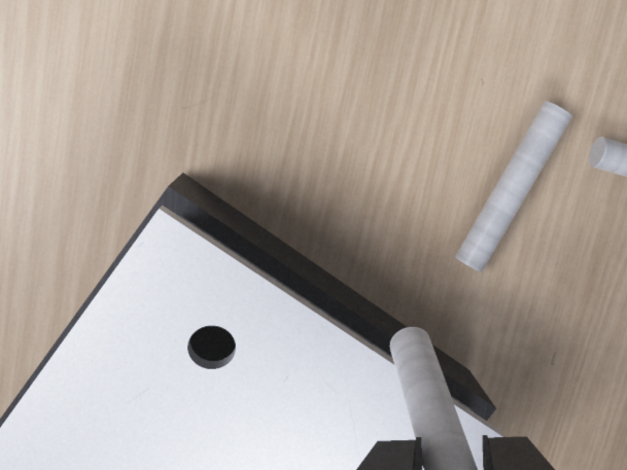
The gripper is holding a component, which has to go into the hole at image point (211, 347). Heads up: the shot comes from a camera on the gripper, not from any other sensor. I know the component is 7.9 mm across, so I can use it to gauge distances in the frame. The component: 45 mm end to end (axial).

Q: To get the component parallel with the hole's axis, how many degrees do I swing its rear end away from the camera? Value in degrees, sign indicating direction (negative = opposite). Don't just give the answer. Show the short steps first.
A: If it were straight, the component would be seen about 23° from end-on
It's seen about 38° from end-on
Its rear end leans 38 - 23 = 15° farther from the camera, so its tip points closer to the camera
Final answer: -15
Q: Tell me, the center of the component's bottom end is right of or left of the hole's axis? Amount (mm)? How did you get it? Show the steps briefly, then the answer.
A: Tip at (410, 343), hole at (211, 347)
Gap along the axis ≈ 6.5 mm
Pushed straight in, it lands at (404, 332)
Its miss has a component of 192.2 px right
Scale that way ≈ 5.14 px/mm
Offset = 192.2 / 5.14 = 37.4 mm
Final answer: Right, 37.4 mm
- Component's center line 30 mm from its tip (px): (445, 453)
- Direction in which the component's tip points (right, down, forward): [-0.21, -0.51, 0.84]
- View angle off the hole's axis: 20°
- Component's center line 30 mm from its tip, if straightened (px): (445, 409)
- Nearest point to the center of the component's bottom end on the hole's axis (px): (209, 359)
